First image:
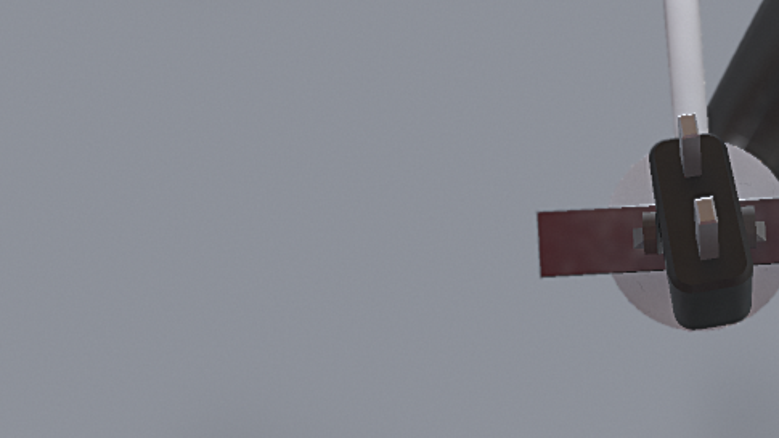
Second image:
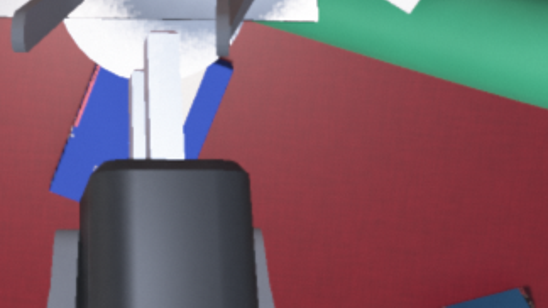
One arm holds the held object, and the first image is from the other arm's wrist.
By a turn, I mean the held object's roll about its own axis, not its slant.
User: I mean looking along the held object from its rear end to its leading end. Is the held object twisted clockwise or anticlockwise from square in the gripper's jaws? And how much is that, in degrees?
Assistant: Clockwise, 7°
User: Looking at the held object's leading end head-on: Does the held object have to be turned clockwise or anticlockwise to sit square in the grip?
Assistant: Clockwise
